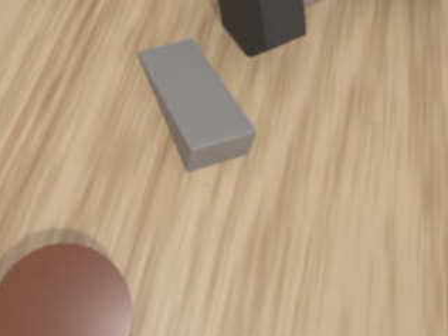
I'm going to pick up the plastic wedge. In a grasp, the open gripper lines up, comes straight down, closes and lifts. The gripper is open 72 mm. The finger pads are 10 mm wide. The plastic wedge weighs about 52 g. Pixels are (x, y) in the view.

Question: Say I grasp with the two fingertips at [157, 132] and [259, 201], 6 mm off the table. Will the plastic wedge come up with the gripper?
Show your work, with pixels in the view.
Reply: Way in: clear.
The fingers overlap it by 21 mm from their tips.
They meet a corner or a slope.
That's too steep for friction to hold.
Answer: No.
